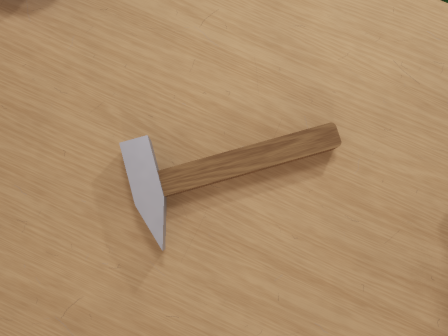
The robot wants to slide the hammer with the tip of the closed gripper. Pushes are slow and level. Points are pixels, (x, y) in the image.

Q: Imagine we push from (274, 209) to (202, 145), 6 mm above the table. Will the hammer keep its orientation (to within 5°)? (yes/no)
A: no
